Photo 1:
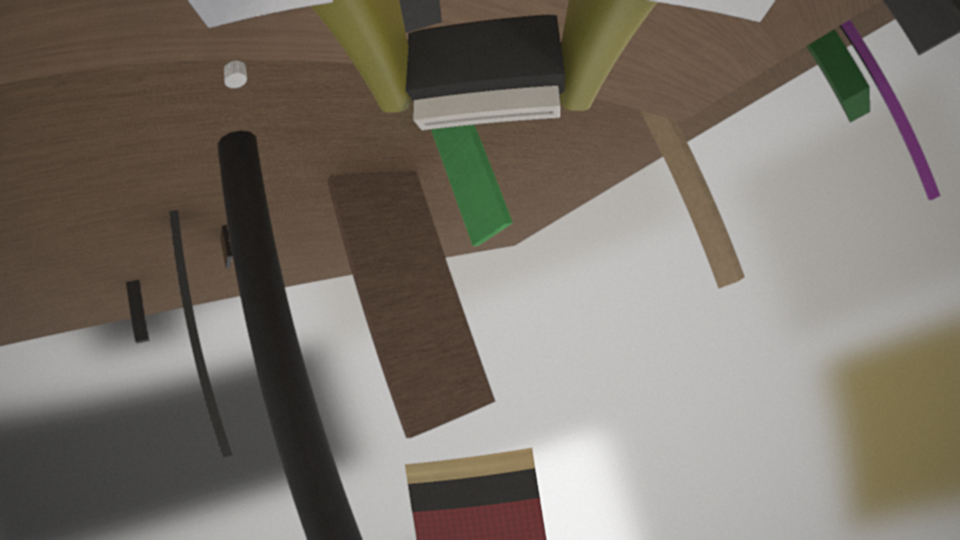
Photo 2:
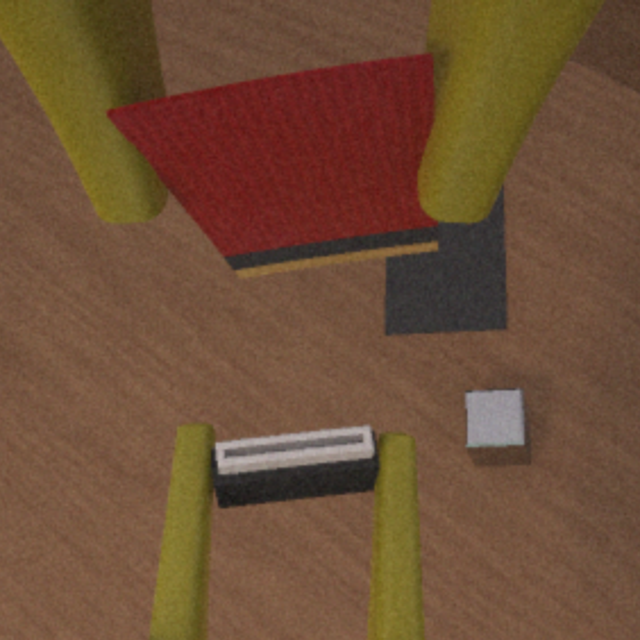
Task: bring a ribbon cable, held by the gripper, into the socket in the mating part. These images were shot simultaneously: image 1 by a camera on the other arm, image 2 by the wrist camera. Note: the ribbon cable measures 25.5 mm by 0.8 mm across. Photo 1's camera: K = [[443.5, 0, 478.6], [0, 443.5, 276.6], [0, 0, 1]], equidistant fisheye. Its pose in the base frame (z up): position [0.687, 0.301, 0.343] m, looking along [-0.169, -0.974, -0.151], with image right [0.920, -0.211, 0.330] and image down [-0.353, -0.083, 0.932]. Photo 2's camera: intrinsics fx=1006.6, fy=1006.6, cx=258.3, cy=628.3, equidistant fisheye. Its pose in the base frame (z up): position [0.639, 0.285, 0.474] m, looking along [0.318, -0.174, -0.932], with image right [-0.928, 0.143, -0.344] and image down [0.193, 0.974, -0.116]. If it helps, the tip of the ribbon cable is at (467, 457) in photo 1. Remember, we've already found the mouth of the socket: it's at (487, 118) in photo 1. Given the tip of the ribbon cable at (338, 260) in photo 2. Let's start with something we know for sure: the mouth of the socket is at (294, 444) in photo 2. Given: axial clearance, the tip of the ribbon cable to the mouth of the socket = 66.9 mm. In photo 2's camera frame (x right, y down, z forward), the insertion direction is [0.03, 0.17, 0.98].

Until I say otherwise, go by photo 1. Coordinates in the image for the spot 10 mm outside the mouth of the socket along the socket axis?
(488, 164)
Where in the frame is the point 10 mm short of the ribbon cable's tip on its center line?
(474, 506)
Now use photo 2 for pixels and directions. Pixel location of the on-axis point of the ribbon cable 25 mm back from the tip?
(313, 197)
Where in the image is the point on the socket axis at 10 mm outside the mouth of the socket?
(294, 425)
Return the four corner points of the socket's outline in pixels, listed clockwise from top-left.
(224, 448), (363, 432), (364, 441), (225, 457)
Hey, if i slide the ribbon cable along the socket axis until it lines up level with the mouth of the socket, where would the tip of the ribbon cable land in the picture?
(324, 443)
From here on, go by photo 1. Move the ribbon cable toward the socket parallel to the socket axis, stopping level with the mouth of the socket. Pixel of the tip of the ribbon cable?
(459, 120)
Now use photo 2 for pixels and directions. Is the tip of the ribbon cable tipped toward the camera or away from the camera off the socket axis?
away
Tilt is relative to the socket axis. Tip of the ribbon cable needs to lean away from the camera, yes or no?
No
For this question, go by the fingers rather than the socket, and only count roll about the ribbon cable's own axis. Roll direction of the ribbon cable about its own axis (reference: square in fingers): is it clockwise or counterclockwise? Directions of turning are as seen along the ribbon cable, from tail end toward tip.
counterclockwise
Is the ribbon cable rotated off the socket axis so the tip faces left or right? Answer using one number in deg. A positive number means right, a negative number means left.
7
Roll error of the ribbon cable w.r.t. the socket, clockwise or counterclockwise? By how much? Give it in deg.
1 degree clockwise
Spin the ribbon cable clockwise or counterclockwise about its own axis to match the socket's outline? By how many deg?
1 degree counterclockwise
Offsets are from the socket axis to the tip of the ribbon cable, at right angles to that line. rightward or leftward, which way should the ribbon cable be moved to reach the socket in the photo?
leftward
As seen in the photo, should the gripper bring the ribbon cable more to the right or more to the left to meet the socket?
It should bring it more to the left.
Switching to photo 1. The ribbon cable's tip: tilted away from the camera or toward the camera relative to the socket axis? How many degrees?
16 degrees away
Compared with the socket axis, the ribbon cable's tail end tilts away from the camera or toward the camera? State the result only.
toward
